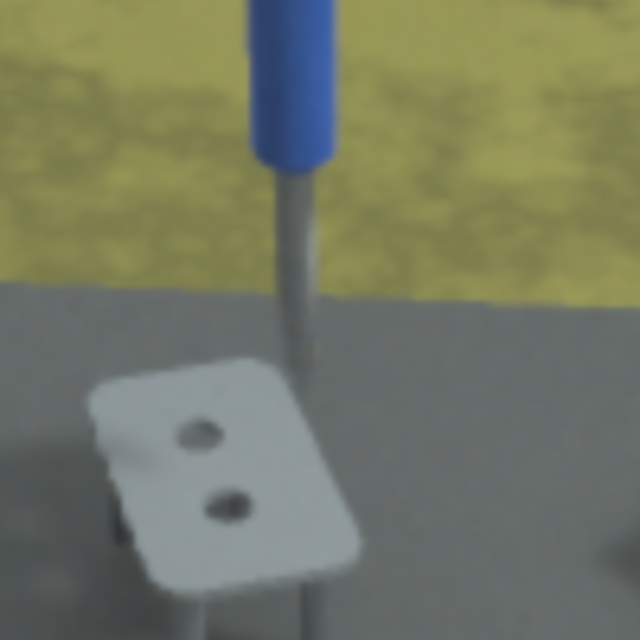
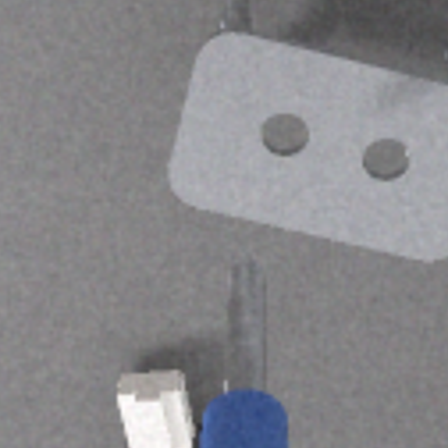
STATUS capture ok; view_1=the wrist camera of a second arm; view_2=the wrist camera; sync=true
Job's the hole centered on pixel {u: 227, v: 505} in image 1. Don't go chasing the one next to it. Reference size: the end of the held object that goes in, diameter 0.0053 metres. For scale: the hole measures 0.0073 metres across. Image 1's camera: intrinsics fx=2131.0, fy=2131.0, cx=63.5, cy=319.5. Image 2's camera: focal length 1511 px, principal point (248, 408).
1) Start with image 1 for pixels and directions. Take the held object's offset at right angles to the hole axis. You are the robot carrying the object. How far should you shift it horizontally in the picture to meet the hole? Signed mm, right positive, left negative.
-9.6 mm
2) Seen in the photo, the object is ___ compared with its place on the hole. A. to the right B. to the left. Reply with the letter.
A
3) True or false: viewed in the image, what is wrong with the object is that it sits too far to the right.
True
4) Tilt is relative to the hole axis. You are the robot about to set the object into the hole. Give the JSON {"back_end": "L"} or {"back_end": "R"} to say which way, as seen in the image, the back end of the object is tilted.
{"back_end": "L"}
